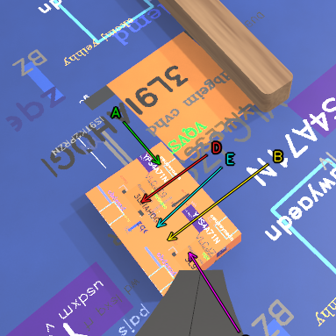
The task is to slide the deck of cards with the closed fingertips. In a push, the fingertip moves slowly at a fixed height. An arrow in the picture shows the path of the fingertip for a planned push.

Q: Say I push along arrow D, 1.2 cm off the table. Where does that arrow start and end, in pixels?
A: From (206, 155) to (142, 201)

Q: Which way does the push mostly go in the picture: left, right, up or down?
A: left

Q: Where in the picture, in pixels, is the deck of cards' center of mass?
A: (164, 217)

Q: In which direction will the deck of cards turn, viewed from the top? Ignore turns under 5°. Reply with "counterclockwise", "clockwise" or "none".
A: counterclockwise
